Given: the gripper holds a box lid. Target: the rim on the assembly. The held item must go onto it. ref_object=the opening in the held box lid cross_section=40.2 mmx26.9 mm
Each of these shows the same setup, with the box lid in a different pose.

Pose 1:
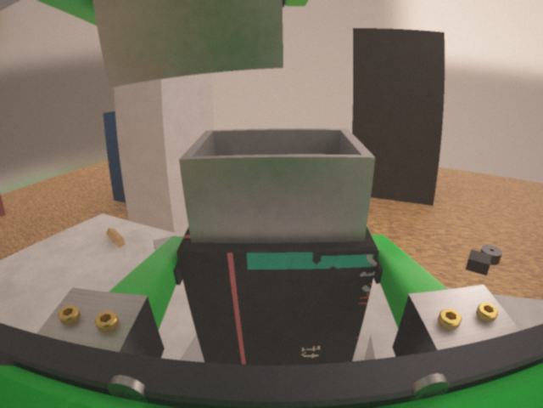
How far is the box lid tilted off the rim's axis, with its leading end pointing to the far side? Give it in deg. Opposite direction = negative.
+12
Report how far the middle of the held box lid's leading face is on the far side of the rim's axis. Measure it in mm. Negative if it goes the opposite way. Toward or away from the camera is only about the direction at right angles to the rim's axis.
+20.6
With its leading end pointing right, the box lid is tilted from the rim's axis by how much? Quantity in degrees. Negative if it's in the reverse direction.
+2
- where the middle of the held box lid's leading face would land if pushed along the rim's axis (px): (204, 126)

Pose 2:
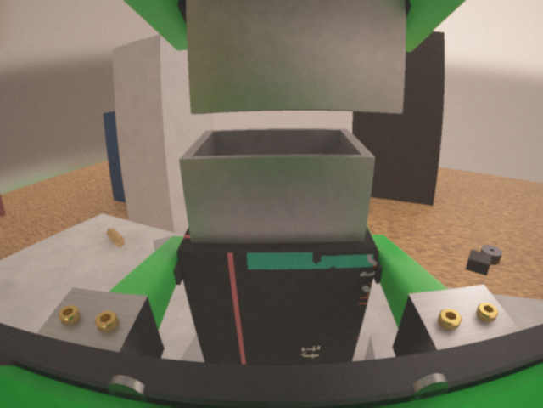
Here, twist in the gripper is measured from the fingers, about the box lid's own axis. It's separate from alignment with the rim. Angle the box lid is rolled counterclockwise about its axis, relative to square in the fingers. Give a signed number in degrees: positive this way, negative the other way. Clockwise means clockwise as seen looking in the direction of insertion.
+7
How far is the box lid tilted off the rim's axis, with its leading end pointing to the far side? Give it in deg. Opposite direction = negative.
-2
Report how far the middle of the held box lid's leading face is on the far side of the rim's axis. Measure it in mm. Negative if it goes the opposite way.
+5.3
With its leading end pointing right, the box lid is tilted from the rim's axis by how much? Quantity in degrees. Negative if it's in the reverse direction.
0
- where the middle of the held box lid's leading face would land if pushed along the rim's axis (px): (292, 134)

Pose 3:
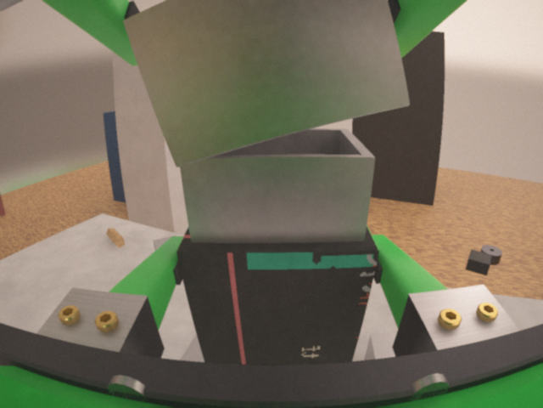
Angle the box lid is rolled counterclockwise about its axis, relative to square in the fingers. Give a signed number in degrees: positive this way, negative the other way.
0
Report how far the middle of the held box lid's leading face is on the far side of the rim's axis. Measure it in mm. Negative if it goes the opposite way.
-3.4
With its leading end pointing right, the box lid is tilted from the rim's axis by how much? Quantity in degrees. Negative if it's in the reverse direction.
+15
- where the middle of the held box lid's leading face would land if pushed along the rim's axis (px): (288, 144)

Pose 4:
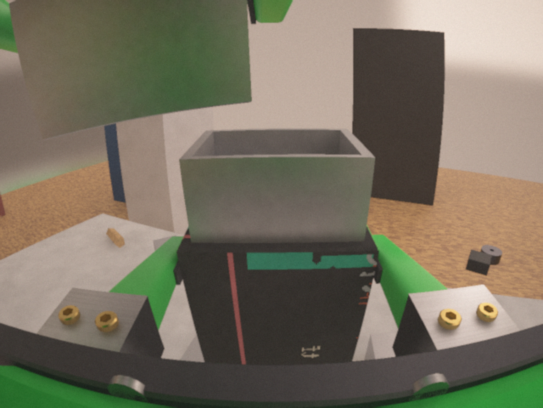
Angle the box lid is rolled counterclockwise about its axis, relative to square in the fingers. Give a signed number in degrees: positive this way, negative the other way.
+13
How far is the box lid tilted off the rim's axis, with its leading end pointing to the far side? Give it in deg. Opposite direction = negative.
+11
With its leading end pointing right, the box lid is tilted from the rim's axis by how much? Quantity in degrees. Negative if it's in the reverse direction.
+3
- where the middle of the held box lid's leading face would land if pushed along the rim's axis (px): (155, 146)

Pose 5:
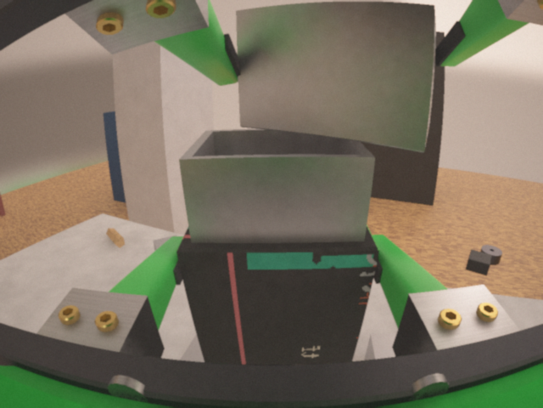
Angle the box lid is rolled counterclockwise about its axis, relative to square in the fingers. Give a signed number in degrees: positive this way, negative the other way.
-29
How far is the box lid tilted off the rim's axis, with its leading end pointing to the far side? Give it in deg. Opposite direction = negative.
0
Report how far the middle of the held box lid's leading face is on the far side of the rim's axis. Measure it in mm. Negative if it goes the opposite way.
+9.7
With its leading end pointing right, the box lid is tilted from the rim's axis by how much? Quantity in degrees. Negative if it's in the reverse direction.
0
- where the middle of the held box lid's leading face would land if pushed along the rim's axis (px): (342, 133)

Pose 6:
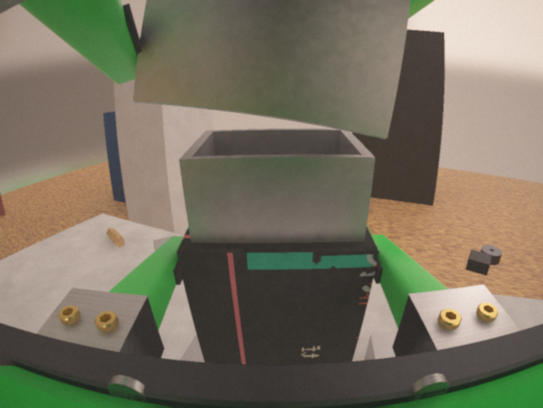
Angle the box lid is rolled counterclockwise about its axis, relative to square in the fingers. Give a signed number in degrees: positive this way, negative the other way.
-21
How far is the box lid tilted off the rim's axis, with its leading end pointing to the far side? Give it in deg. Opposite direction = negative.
-6
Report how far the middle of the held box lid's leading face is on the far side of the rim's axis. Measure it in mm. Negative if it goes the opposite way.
-6.0
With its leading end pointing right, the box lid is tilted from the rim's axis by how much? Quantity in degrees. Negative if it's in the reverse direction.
-10
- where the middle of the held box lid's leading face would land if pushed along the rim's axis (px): (263, 147)

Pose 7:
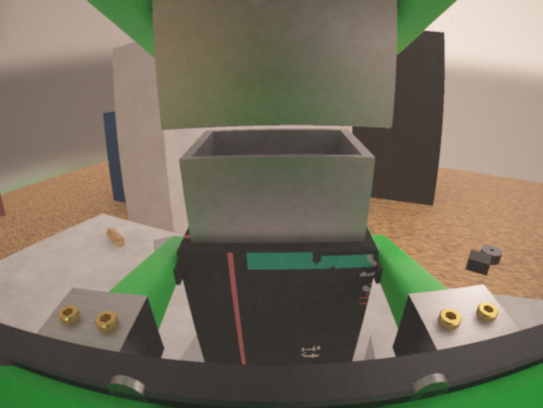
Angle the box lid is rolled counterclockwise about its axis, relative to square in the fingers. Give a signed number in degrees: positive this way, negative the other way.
0
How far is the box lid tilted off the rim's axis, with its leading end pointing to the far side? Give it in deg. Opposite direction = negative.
0
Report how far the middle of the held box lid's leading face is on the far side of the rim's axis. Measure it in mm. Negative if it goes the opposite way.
0.0
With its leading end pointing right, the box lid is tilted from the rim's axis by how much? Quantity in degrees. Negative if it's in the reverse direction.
0
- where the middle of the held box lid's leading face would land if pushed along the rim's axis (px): (276, 140)

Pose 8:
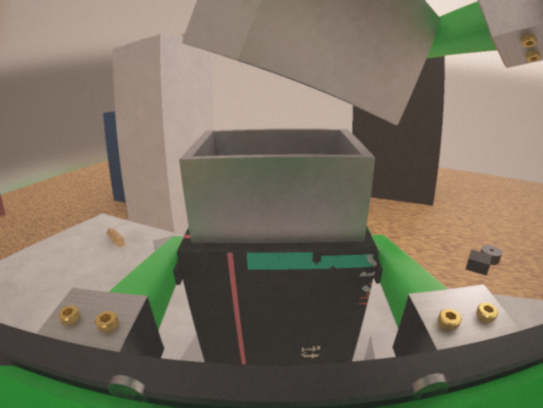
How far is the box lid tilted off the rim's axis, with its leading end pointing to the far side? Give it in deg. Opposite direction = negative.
-2
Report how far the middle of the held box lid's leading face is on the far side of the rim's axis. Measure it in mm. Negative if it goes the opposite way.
-0.9
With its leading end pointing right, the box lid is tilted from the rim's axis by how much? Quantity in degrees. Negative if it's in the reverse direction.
-21
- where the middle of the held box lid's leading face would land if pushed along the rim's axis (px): (292, 141)
